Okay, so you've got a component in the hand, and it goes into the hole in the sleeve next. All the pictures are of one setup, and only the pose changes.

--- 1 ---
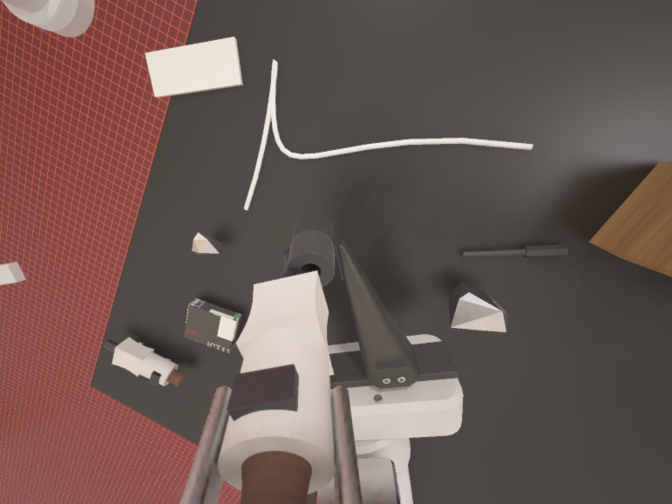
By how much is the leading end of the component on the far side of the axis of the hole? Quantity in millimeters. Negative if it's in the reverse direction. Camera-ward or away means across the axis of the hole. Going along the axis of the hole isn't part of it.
1.0
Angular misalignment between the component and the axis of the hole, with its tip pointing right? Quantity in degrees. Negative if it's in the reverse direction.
-2
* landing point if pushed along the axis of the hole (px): (294, 272)

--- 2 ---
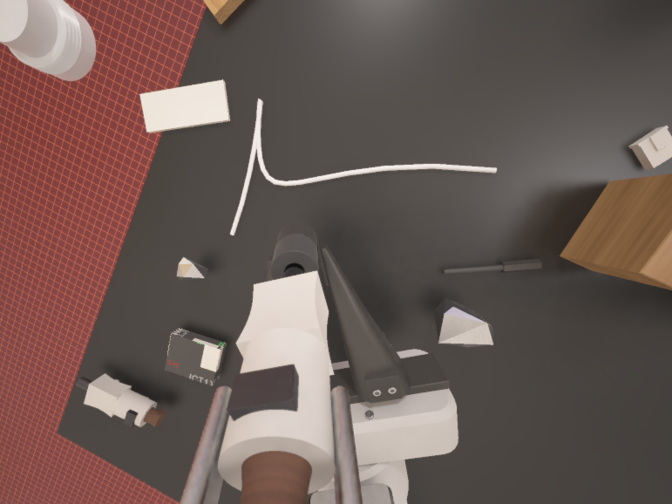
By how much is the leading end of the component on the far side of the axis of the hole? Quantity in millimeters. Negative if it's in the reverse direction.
0.0
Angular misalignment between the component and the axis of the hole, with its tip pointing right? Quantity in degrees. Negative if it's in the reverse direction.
0
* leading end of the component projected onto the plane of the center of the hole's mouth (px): (294, 272)

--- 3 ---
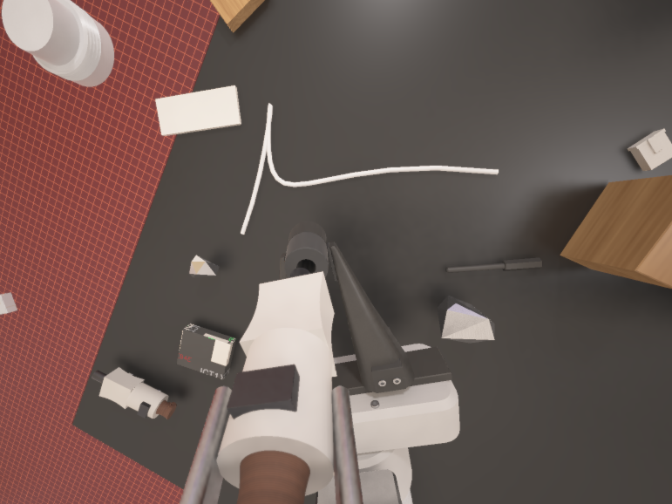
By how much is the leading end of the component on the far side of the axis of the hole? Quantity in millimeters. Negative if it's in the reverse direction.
-2.7
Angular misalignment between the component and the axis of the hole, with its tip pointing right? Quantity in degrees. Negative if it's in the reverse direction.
2
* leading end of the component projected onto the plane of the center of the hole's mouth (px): (301, 262)

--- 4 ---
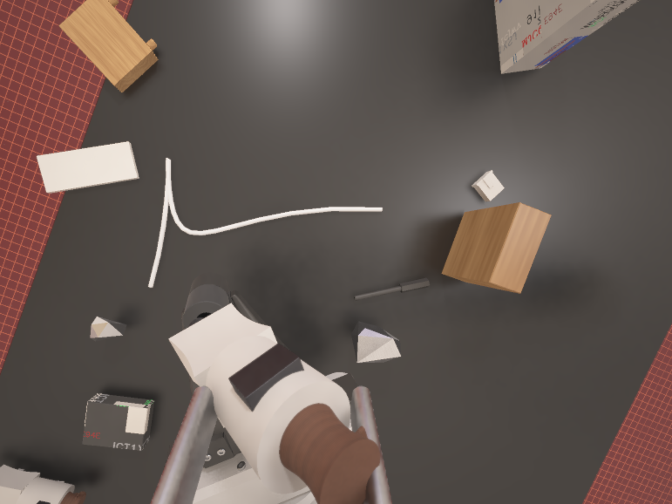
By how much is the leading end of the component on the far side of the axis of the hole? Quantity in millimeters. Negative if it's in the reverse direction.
-6.6
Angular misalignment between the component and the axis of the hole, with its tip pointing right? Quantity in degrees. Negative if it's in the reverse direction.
-19
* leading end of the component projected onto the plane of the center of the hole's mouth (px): (202, 307)

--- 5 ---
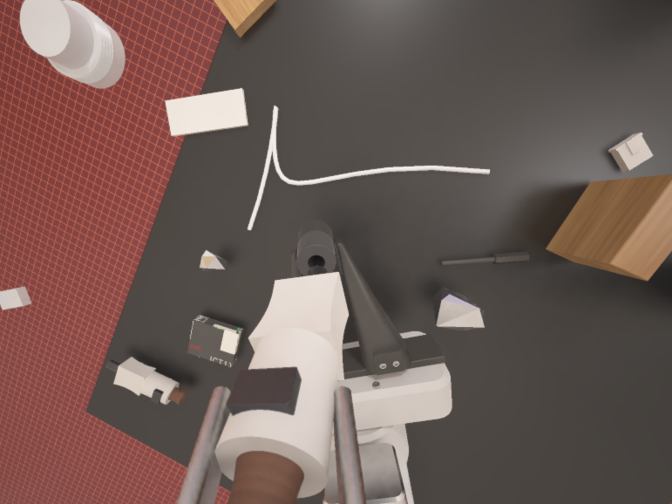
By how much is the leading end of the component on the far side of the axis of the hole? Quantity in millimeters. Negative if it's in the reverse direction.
-10.8
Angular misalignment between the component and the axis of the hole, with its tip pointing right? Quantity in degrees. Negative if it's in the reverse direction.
9
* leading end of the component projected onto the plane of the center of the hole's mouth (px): (316, 243)

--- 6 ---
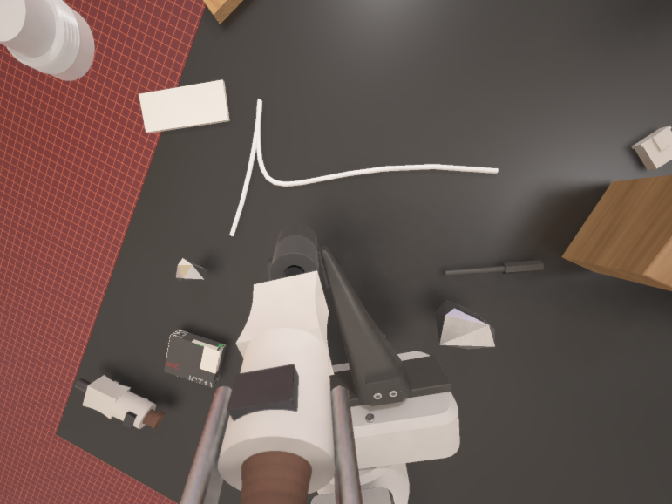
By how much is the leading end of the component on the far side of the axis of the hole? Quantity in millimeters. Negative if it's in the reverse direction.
0.0
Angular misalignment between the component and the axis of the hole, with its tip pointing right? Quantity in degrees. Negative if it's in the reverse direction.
0
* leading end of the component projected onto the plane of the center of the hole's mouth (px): (294, 274)

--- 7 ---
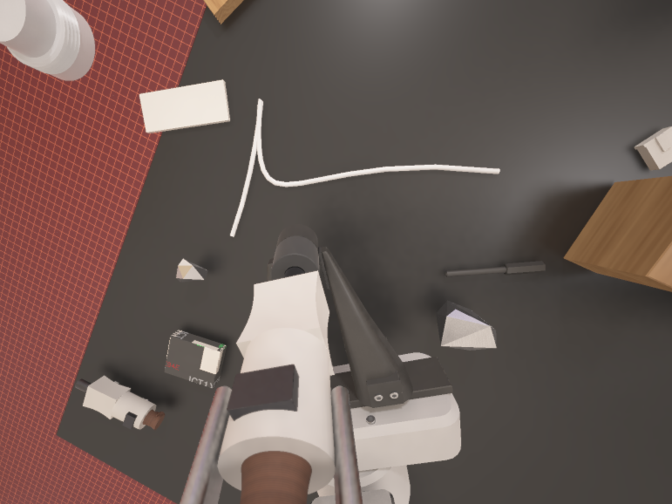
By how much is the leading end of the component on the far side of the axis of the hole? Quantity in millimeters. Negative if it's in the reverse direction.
0.0
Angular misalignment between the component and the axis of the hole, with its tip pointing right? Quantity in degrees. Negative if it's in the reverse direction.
0
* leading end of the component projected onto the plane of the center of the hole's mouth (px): (295, 275)

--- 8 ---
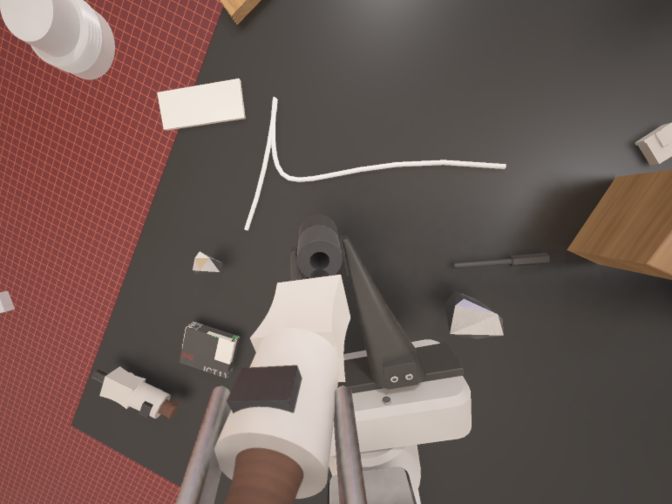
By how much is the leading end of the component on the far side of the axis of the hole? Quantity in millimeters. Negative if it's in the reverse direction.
1.8
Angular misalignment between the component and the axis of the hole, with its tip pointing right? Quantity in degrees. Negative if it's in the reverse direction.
9
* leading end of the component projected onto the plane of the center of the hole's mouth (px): (319, 264)
